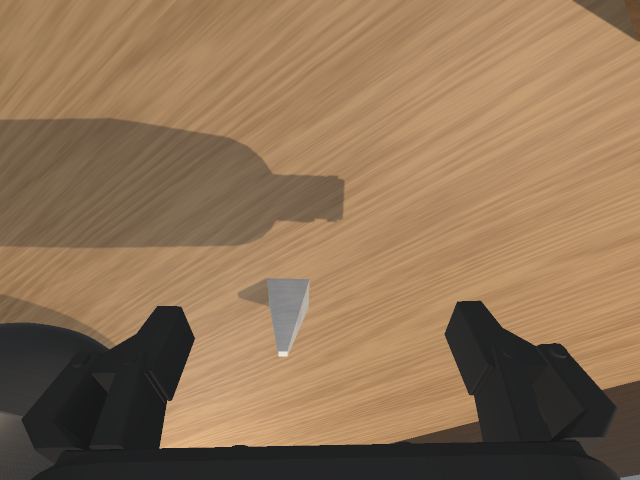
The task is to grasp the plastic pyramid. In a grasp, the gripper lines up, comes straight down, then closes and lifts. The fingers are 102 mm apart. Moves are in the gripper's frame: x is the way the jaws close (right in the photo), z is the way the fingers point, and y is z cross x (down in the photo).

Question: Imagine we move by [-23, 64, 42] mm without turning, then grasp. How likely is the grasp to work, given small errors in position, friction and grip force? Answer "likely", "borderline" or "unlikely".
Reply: likely

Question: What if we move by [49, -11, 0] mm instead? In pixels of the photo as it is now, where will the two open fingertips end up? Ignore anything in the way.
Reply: [313, 300] and [589, 296]

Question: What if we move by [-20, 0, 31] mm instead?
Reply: [168, 270] and [384, 267]
